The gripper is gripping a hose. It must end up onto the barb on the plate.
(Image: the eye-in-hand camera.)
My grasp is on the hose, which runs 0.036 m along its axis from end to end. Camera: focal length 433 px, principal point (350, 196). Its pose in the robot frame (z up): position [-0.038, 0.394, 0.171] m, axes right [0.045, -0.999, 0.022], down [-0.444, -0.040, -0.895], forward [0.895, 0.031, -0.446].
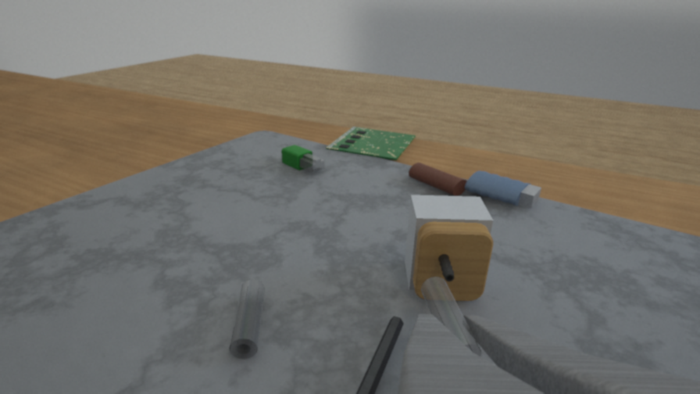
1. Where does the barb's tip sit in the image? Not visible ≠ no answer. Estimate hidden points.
(449, 278)
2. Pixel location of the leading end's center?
(433, 286)
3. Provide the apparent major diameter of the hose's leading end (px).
26 px
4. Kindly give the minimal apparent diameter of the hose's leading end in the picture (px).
20 px
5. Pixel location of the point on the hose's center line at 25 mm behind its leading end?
(454, 331)
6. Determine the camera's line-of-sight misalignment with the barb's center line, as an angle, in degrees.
38.5 deg
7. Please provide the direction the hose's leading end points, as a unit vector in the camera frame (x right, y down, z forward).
[-0.13, -0.45, 0.89]
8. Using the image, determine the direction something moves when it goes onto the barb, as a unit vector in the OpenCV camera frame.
[0.02, -0.45, 0.90]
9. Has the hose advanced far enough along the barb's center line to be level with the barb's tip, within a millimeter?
Yes
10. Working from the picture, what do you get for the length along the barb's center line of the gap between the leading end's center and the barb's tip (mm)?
0.9 mm
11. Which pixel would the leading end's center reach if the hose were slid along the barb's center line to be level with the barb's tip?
(433, 285)
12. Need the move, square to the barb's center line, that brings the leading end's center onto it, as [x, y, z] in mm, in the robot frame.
[0.2, -6.2, 3.9]
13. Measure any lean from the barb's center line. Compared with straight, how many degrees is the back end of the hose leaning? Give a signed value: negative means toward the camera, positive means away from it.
+2.8°
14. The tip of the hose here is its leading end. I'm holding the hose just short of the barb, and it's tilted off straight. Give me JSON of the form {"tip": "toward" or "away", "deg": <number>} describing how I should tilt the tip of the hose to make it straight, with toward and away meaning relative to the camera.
{"tip": "away", "deg": 2.8}
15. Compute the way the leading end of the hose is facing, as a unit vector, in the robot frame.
[0.99, 0.17, 0.00]
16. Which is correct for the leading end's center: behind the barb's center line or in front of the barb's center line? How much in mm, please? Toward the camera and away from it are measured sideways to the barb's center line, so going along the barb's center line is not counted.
Behind, 1.7 mm
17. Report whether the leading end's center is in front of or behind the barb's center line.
Behind
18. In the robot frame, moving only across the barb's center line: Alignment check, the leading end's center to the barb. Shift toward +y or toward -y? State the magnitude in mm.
-y, 6.2 mm
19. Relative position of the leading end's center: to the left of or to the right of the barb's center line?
Left
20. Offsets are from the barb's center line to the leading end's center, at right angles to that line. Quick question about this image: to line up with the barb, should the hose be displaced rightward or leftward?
It should be displaced rightward.
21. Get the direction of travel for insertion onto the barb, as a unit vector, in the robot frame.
[1.00, 0.03, 0.00]
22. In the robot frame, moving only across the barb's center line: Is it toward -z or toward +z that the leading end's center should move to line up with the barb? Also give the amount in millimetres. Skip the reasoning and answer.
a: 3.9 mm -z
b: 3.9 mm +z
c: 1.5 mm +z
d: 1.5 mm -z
b
